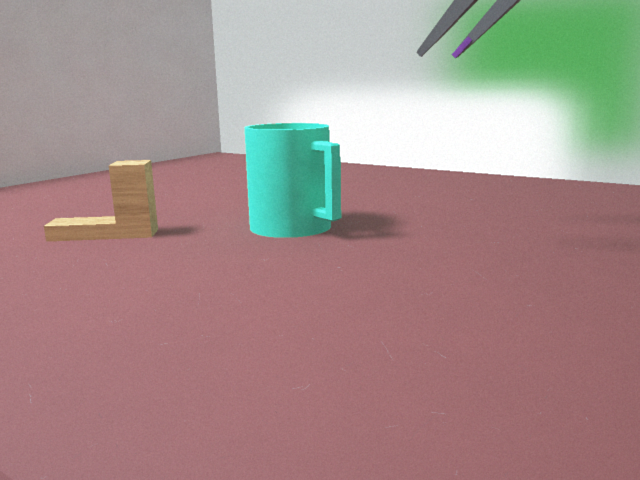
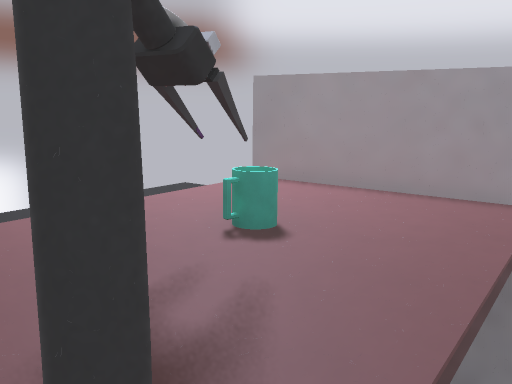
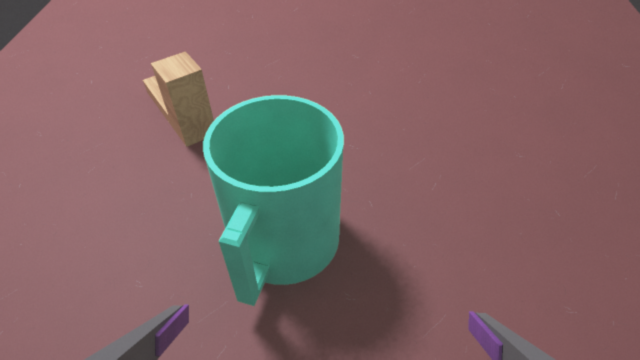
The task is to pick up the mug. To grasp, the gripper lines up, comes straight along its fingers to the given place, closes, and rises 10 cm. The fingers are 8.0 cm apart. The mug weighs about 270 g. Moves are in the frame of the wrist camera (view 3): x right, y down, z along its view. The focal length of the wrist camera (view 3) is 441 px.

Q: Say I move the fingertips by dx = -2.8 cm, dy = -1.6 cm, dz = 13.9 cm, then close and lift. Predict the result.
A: It's held firmly, and lifts cleanly.

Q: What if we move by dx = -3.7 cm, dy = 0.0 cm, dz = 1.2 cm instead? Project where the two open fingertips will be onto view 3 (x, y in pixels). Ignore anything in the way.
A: (82, 302) and (335, 308)

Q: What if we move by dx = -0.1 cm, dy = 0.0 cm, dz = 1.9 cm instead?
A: (204, 296) and (446, 302)

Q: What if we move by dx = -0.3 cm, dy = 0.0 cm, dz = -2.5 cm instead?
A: (141, 346) and (490, 355)

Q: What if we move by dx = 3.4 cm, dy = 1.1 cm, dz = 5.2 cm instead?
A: (311, 302) and (510, 307)

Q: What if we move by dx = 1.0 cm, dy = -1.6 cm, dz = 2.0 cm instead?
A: (236, 248) and (478, 253)
